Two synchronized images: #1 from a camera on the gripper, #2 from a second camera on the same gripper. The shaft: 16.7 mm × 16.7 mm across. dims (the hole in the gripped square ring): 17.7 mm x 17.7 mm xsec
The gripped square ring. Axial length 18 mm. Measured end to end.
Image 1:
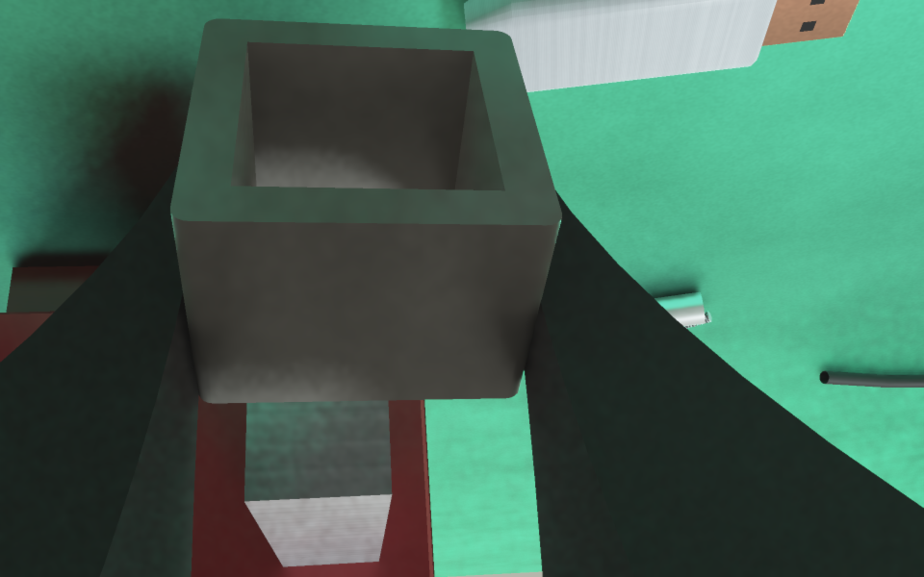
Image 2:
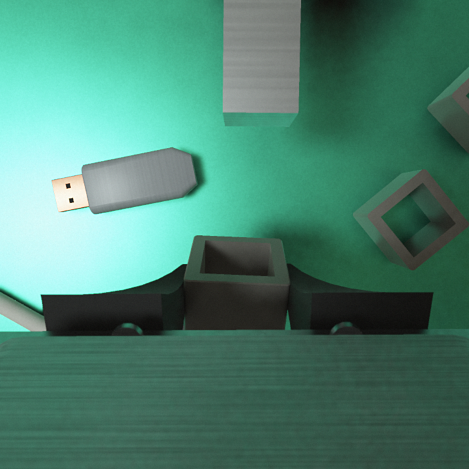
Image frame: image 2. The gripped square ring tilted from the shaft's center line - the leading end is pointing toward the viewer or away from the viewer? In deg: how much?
21 degrees toward
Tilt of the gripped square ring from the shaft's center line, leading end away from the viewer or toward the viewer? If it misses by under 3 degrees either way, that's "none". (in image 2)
Toward
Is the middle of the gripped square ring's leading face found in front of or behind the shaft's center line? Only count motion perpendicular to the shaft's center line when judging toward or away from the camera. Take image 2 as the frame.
Behind
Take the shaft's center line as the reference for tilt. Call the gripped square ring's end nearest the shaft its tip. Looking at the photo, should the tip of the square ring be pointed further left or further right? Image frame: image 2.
It should be pointed further left.
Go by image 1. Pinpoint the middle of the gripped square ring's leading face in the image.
(358, 289)
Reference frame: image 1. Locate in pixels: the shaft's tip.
(318, 426)
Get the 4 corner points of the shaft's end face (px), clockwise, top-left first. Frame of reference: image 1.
(248, 361), (386, 357), (392, 494), (244, 501)
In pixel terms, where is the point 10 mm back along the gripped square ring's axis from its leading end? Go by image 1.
(362, 198)
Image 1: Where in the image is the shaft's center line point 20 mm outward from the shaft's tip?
(310, 372)
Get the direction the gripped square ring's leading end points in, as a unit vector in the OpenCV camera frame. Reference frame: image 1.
[-0.10, 0.71, 0.70]
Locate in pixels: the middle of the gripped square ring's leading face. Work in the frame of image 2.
(237, 257)
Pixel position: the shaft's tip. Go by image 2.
(258, 120)
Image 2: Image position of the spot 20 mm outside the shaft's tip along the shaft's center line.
(257, 203)
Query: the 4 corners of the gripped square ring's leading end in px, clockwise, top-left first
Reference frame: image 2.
(194, 234), (281, 238), (291, 285), (183, 280)
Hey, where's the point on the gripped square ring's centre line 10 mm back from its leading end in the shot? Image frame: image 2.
(235, 290)
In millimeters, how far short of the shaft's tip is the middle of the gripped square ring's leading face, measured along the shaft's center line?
34 mm
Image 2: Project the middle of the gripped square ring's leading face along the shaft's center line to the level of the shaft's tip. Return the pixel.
(239, 122)
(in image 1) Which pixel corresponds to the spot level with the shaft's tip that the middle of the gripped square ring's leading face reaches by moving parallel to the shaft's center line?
(357, 402)
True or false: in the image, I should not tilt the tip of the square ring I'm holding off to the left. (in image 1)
True
